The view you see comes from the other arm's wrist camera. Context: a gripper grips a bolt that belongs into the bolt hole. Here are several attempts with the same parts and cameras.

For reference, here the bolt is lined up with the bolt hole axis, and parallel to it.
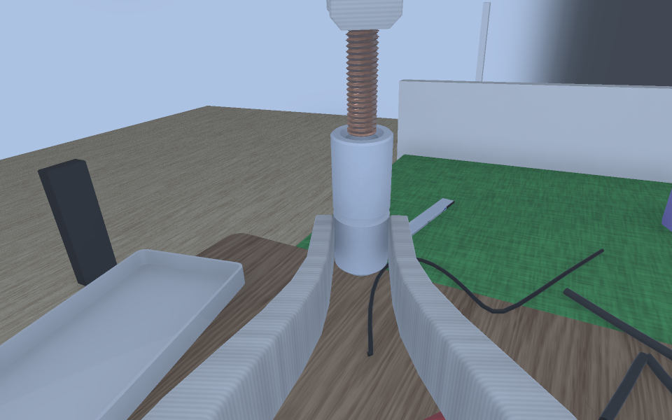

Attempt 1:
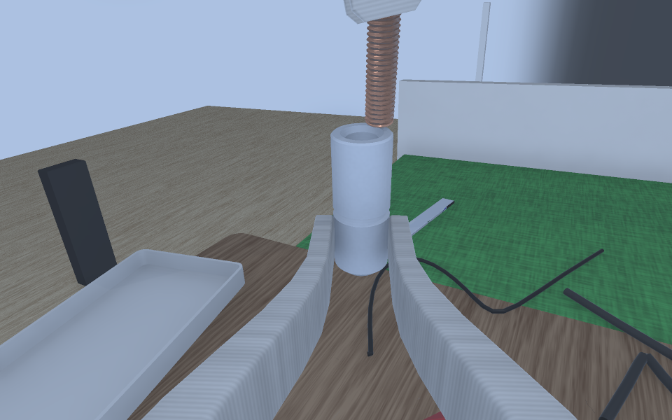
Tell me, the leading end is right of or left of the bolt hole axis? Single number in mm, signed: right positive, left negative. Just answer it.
3.4

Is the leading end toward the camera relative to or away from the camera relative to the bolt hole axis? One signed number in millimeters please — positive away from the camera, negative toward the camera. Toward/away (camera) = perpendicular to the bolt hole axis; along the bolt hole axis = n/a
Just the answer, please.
3.4
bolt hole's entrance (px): (361, 132)
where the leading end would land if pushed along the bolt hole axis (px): (379, 126)
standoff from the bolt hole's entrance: 1.2 mm

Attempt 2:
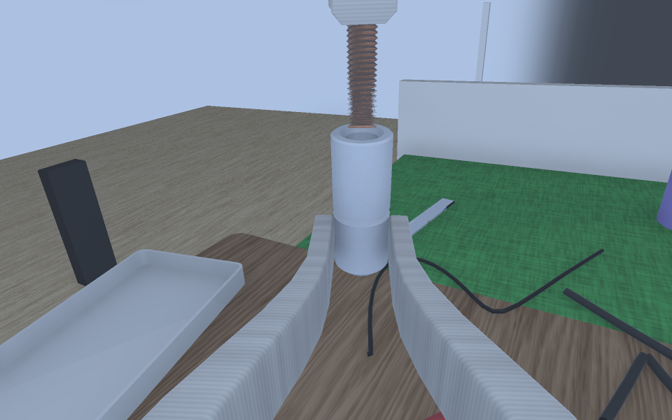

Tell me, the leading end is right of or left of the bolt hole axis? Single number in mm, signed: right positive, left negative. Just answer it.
0.0

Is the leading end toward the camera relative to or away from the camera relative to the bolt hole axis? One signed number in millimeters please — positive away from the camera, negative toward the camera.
0.0
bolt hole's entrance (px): (361, 132)
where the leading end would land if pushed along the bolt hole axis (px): (361, 132)
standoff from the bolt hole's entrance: 1.0 mm

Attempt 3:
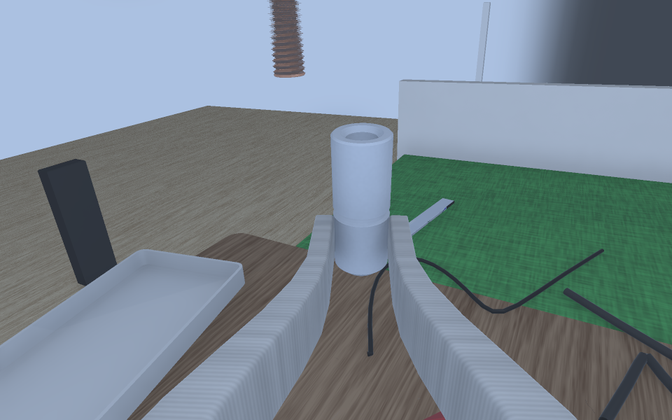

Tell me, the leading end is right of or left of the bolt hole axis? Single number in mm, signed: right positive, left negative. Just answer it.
-13.4

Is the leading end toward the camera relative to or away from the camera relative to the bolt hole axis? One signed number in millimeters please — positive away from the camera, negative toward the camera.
-0.3
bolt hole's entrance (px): (361, 132)
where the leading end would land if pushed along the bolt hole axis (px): (294, 135)
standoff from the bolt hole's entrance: 11.6 mm

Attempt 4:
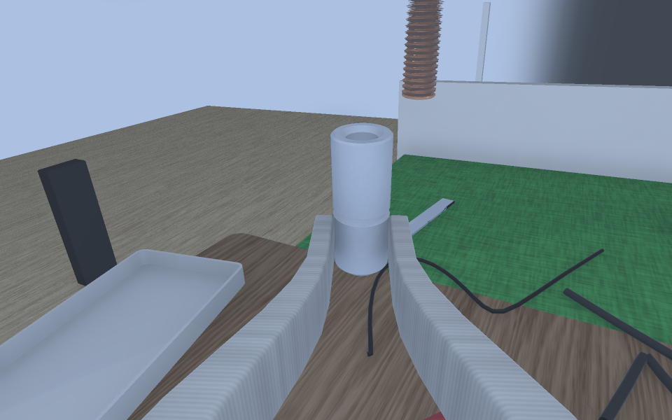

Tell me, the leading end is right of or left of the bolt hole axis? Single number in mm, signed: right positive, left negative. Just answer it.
10.2

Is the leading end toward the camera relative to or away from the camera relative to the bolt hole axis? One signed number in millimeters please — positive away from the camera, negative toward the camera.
-4.8
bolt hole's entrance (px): (361, 132)
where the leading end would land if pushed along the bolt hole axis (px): (414, 142)
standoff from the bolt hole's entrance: 8.6 mm

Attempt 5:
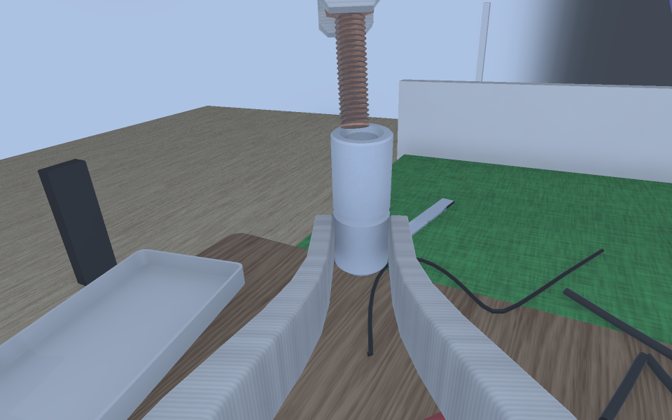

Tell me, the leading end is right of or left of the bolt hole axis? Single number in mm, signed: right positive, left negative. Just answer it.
-1.4

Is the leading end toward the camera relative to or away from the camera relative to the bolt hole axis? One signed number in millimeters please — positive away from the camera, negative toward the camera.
-1.0
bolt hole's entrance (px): (361, 132)
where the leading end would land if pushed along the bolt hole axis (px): (354, 134)
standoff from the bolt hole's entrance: 1.5 mm
